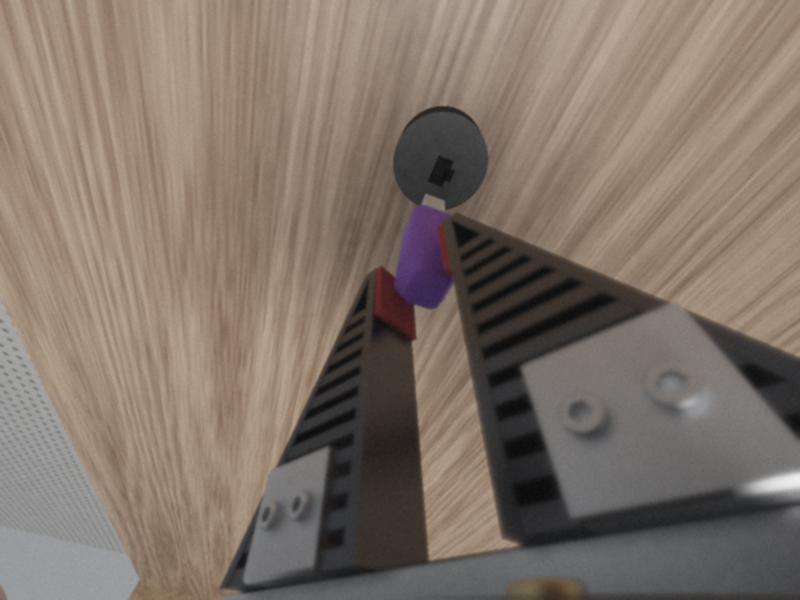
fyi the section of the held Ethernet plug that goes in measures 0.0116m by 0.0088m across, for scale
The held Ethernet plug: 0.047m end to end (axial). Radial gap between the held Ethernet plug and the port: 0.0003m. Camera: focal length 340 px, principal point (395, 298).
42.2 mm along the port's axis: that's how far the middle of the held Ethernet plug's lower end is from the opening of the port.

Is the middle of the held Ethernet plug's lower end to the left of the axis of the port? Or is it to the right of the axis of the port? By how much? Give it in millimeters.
left, 4 mm
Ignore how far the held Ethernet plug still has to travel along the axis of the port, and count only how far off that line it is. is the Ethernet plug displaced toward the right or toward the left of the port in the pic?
toward the left
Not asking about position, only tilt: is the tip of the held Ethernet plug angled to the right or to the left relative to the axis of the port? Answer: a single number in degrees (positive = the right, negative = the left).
-1
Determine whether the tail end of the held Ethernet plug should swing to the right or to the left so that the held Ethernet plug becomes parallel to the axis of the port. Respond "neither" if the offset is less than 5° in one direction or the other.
neither
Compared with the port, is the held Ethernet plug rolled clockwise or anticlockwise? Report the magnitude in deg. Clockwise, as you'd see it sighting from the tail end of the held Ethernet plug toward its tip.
anticlockwise, 2°
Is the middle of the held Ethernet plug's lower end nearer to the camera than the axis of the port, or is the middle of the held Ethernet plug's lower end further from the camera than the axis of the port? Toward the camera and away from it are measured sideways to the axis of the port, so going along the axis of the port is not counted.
further
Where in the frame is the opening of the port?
(440, 171)
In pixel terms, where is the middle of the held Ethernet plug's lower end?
(428, 212)
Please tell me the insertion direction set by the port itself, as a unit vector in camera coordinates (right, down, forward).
[0.10, -0.59, 0.80]
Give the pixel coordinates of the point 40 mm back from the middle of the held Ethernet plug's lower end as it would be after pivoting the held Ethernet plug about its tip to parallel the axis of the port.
(424, 275)
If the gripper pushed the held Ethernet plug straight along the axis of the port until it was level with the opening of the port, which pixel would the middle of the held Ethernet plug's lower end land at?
(430, 175)
